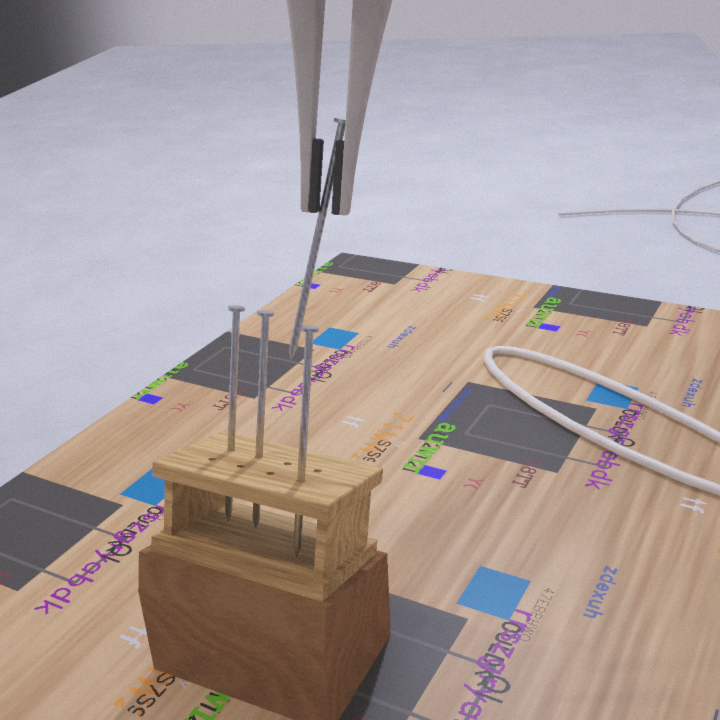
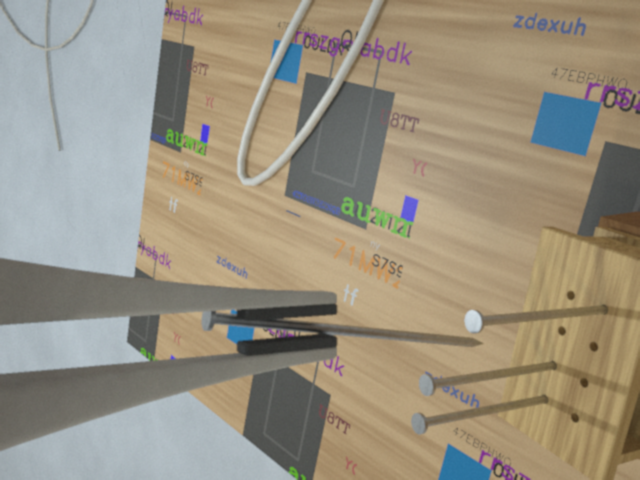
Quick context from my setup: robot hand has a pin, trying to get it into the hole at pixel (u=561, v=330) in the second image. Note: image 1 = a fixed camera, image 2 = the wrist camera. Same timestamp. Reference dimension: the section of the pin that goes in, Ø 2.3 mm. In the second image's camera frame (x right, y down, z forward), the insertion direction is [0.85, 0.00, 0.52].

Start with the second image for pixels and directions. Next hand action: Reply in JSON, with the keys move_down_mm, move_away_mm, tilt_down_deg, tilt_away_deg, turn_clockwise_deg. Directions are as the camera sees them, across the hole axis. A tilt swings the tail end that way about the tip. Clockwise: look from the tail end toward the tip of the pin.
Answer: {"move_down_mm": -0.8, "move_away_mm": 3.9, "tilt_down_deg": 9, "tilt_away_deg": -1, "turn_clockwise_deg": 0}
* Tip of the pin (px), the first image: (290, 359)
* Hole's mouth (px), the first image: (287, 463)
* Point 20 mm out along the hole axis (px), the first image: (291, 401)
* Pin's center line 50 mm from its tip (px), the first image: (327, 192)
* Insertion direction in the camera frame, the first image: [-0.07, 0.97, 0.23]
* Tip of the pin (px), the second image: (482, 343)
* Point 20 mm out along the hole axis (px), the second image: (511, 336)
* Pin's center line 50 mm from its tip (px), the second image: (301, 326)
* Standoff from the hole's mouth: 34.1 mm
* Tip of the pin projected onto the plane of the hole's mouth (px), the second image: (574, 332)
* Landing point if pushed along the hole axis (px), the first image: (284, 467)
